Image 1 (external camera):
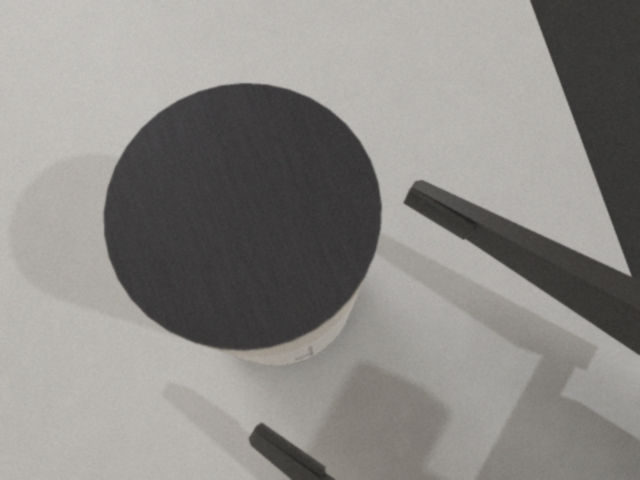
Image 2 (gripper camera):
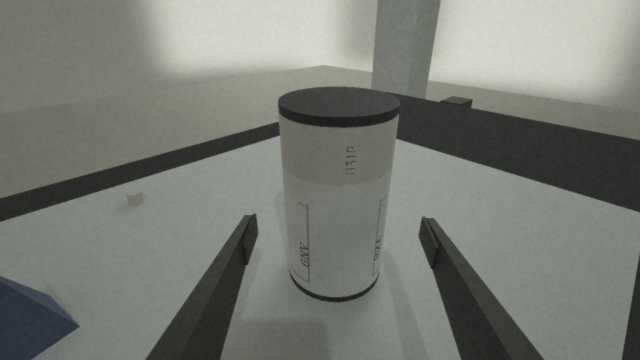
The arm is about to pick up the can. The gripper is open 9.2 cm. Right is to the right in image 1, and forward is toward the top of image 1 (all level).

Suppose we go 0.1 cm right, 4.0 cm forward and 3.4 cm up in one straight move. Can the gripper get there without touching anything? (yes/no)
no
